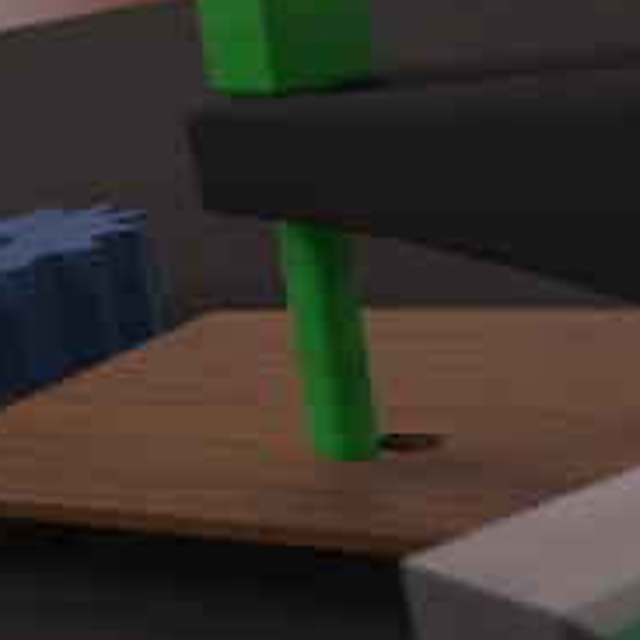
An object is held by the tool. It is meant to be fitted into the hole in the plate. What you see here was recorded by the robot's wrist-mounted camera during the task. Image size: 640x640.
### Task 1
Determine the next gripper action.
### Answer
Turn the object 22.0° counterclockwise, as seen from its top. Move the object 5.3 mm right and 6.5 mm to the far side. Then guide it straight in.
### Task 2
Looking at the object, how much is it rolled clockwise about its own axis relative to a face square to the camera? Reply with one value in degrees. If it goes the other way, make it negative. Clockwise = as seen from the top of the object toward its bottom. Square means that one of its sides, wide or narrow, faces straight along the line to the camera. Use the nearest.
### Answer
-32.8
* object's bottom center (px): (345, 452)
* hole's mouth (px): (405, 442)
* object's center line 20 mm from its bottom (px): (312, 225)
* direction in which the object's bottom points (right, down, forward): [0.16, 0.98, 0.14]
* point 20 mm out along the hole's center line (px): (367, 223)
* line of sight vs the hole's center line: 72.9°
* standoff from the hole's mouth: 1.9 mm
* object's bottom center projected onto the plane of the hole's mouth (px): (349, 473)
